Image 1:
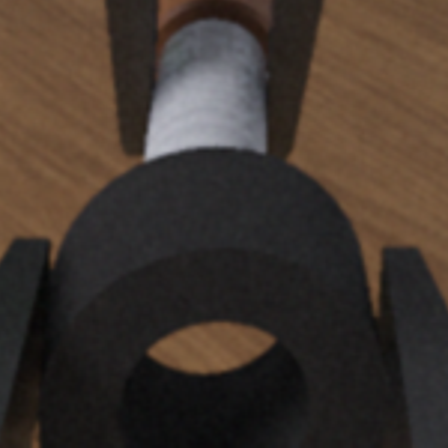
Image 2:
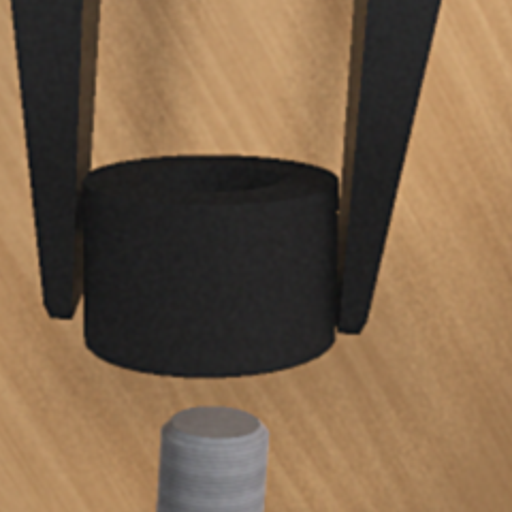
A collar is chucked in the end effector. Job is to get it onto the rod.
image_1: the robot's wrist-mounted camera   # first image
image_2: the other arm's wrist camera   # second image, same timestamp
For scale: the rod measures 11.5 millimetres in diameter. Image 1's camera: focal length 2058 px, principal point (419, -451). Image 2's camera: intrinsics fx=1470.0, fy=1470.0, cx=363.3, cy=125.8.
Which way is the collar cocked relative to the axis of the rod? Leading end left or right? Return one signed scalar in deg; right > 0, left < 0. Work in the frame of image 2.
3

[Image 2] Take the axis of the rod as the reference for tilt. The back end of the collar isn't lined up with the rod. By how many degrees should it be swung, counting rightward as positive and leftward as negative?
+3°

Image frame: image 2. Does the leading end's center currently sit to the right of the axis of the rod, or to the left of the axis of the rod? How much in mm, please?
Left, 1 mm

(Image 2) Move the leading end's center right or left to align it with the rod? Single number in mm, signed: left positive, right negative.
-1

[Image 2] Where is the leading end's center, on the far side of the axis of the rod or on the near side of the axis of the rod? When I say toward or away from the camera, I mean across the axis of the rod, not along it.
Near side

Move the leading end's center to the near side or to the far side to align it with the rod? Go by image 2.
Far side
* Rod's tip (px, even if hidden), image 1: (198, 264)
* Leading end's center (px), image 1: (208, 292)
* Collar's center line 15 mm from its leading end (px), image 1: (214, 397)
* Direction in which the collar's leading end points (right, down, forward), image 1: [-0.13, -0.16, 0.98]
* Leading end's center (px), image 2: (211, 338)
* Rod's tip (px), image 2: (215, 421)
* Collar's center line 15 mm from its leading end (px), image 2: (211, 194)
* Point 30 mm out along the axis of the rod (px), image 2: (233, 143)
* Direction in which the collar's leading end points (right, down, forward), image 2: [-0.02, 0.99, 0.16]
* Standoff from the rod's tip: 10 mm
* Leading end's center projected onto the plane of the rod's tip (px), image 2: (205, 431)
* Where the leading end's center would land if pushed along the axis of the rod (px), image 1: (212, 232)
